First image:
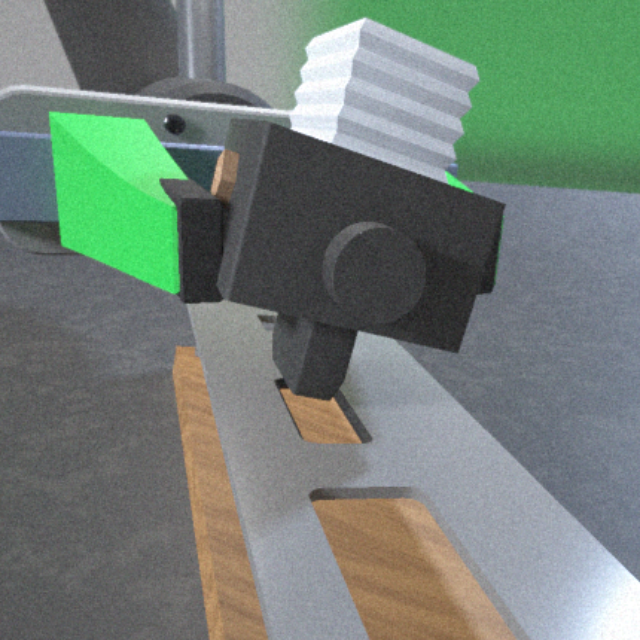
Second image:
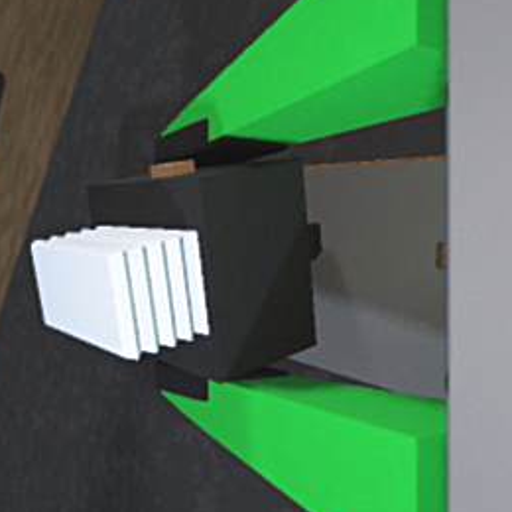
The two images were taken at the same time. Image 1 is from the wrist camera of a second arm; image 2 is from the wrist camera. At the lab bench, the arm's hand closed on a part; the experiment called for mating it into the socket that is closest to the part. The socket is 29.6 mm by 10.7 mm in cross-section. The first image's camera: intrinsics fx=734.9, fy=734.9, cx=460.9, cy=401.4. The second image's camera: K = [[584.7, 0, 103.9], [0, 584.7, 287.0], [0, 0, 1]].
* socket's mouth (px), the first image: (320, 408)
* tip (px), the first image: (299, 378)
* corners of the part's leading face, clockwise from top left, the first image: (271, 358), (305, 365), (331, 401), (293, 394)
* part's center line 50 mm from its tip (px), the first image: (369, 121)
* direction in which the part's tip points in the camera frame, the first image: [-0.30, 0.93, 0.23]
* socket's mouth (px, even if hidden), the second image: (264, 241)
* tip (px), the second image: (285, 235)
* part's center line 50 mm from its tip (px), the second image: (121, 281)
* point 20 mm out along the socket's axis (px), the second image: (205, 245)
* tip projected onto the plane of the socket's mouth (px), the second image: (291, 235)
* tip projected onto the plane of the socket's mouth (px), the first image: (298, 388)

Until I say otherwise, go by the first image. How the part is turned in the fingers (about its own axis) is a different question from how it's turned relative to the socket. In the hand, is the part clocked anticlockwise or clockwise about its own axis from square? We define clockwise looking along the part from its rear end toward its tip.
clockwise

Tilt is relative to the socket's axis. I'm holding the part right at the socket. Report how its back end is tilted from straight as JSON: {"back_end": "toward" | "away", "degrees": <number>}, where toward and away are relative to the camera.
{"back_end": "away", "degrees": 4}

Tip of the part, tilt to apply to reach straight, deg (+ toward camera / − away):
-4°

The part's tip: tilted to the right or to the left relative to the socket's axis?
left

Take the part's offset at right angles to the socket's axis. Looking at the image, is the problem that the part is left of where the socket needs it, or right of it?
It's left of it.

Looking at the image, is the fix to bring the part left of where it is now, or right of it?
The fix is to bring it right.

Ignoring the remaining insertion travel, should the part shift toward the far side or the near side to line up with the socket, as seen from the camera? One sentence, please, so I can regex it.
It should shift toward the near side.

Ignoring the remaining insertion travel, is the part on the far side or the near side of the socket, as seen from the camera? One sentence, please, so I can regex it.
It is on the far side.

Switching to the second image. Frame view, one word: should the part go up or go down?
down

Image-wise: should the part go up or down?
Down
